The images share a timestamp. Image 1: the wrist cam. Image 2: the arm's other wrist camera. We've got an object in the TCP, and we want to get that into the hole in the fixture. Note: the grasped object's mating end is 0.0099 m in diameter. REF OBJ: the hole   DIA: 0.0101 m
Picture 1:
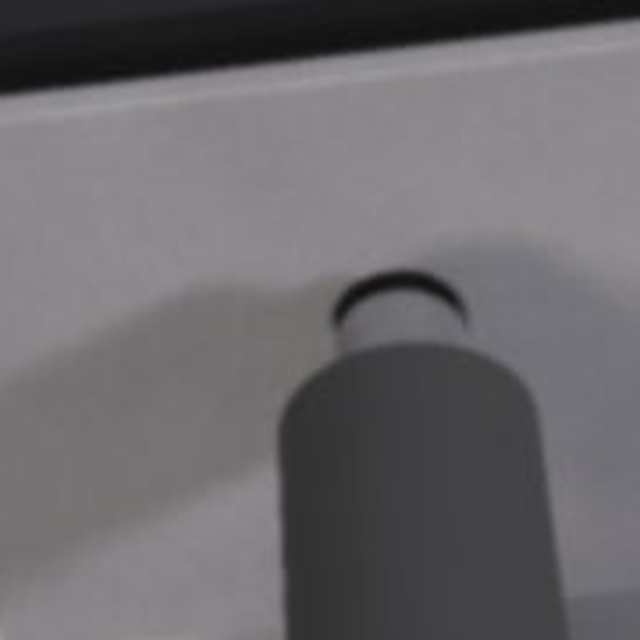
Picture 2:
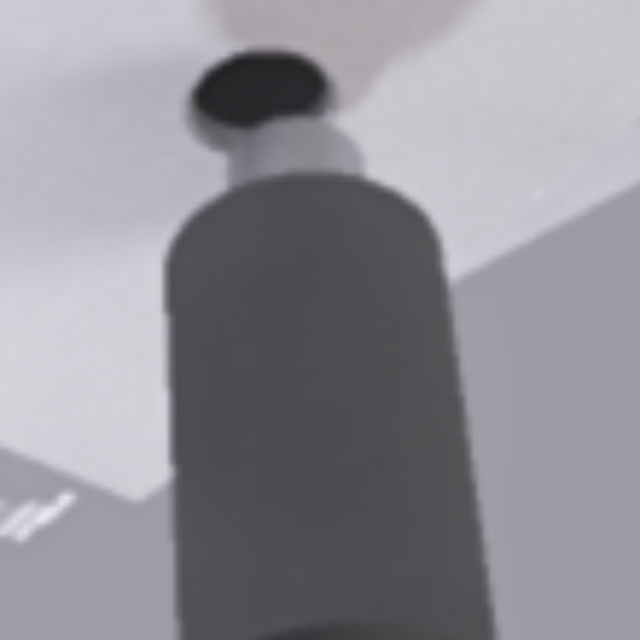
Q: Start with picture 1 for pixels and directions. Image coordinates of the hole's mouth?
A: (397, 323)
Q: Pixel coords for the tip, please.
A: (399, 336)
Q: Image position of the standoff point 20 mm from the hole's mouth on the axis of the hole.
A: (415, 515)
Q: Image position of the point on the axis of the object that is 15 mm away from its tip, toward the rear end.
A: (412, 486)
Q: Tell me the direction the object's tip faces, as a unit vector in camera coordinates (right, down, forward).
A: [-0.03, -0.78, 0.62]
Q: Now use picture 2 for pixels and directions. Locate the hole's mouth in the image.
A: (261, 105)
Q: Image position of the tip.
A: (294, 164)
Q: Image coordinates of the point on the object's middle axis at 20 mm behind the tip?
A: (313, 383)
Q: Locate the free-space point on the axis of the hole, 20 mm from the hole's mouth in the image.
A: (284, 323)
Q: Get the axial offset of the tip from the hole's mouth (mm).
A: 4.2
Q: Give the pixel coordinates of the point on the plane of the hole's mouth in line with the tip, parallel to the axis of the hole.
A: (289, 121)
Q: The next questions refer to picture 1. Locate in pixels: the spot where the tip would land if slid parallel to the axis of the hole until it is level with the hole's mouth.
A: (395, 297)
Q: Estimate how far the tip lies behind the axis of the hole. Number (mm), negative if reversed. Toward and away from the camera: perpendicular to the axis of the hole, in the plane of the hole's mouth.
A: -2.7
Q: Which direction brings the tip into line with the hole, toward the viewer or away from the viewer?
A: away
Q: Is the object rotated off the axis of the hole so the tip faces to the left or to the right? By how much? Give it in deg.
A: 0°
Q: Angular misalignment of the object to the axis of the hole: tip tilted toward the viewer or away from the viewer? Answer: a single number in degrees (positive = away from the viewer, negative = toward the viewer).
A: -2
